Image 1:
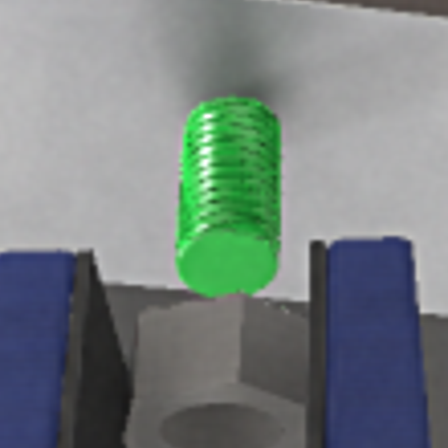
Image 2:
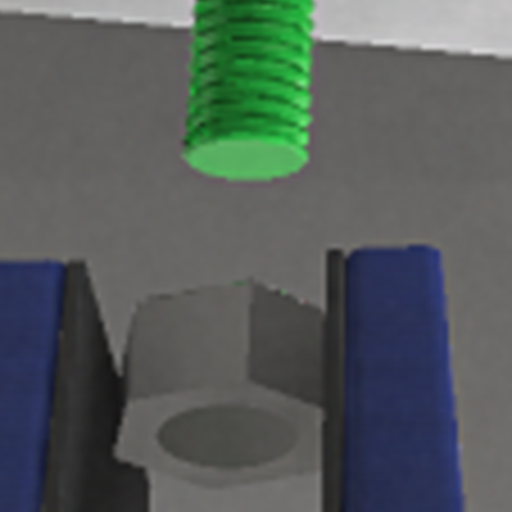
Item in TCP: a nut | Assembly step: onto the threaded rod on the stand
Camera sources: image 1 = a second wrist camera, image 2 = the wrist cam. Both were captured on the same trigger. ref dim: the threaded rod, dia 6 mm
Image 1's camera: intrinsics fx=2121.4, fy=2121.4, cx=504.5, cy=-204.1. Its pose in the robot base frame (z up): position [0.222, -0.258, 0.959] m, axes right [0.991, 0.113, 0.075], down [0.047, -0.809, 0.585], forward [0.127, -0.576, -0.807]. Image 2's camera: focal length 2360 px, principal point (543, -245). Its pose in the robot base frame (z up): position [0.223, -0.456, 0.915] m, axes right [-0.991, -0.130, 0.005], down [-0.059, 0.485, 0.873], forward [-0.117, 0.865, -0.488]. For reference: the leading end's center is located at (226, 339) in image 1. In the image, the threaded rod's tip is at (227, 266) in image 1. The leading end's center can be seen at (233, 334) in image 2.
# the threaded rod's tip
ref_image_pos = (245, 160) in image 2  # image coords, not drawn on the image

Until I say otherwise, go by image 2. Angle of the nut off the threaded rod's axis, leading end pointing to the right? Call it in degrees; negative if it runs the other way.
0
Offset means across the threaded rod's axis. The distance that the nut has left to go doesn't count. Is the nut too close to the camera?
No.
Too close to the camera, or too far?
Too far.
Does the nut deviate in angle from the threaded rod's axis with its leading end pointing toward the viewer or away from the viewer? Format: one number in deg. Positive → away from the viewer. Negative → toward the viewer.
13
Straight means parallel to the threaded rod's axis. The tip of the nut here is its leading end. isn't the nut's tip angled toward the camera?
no
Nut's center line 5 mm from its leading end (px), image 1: (222, 429)
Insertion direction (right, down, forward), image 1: [-0.08, -0.59, 0.81]
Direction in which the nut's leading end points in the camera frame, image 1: [-0.04, -0.75, 0.66]
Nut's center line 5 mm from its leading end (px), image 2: (228, 435)
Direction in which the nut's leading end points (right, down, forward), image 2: [-0.04, -0.75, 0.66]
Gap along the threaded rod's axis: 7.5 mm
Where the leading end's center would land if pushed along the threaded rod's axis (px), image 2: (242, 179)
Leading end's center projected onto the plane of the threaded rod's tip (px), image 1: (230, 232)
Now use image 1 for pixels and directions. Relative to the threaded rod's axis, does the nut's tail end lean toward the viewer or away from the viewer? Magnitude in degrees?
Away, 13°
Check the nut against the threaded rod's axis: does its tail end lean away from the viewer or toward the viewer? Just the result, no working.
Away
